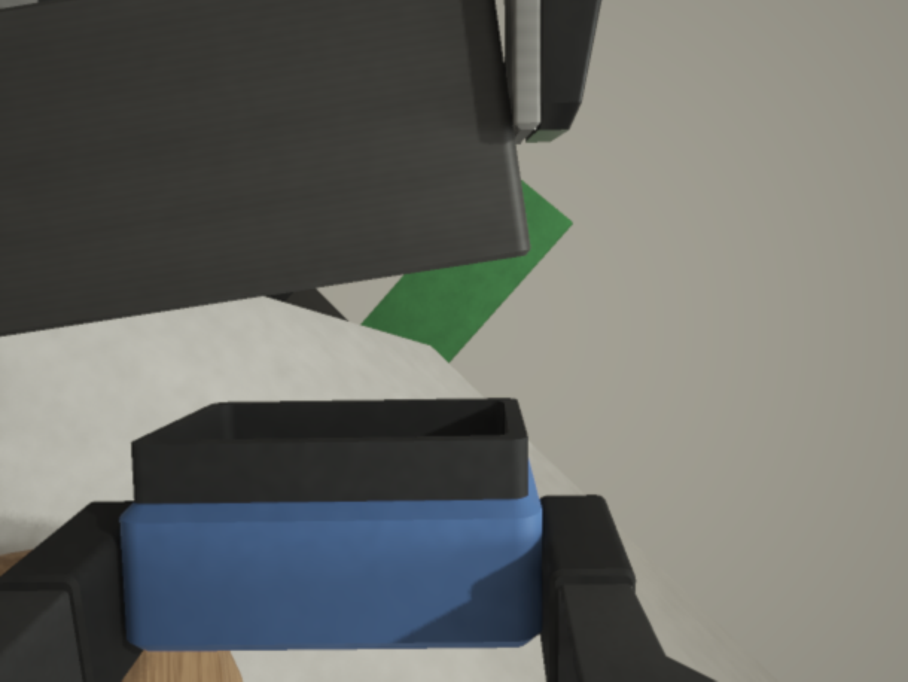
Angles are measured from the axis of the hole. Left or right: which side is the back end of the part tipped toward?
Left

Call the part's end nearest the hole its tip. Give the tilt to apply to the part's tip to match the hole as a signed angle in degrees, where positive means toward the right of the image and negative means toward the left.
-8°

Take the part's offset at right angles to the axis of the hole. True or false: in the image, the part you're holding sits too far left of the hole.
True

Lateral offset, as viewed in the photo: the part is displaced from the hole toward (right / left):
Left

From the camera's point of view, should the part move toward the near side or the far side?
Toward the far side.

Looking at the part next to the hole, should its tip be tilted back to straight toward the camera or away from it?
Its tip should be tilted back toward the camera.

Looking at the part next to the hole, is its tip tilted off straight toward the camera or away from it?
Its tip is tilted off away from the camera.

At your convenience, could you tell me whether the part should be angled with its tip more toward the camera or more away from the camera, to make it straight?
Toward
